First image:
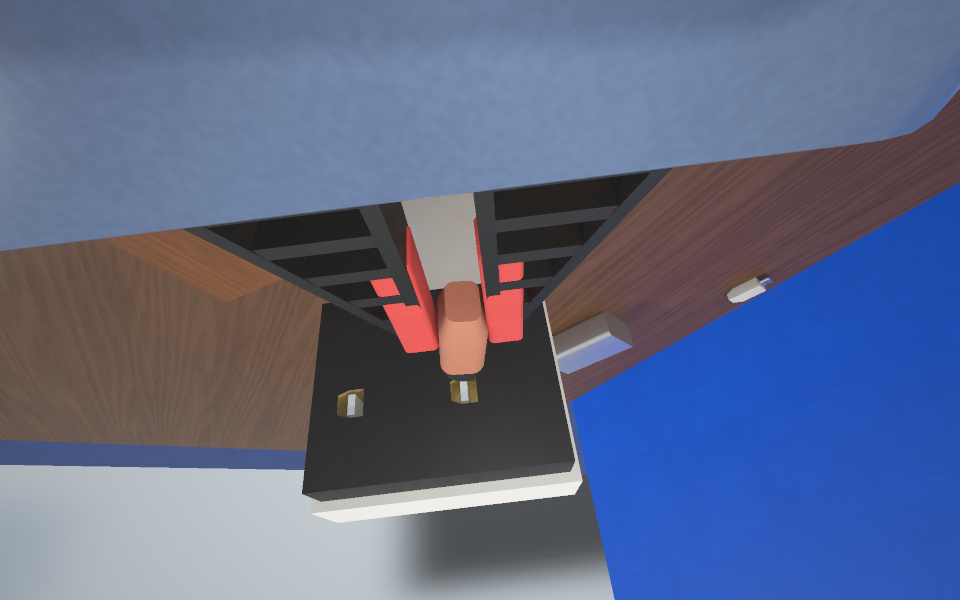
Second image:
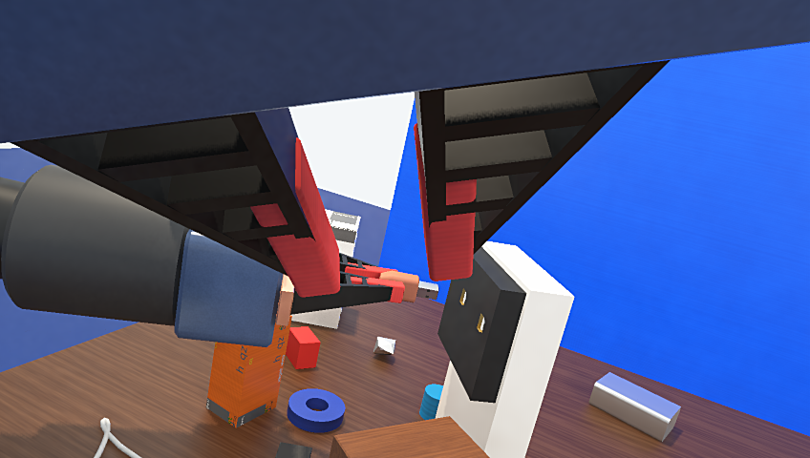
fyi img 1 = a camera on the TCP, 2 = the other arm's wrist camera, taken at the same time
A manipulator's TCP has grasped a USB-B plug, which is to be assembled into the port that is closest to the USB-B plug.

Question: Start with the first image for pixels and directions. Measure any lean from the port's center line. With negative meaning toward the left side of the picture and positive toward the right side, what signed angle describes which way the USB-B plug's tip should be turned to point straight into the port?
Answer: +7°

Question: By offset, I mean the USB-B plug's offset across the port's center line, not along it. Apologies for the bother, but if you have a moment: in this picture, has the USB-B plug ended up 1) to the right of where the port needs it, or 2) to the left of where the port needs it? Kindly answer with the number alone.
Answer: 1

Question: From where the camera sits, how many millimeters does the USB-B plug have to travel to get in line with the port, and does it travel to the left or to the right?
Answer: 0.8 mm, to the left
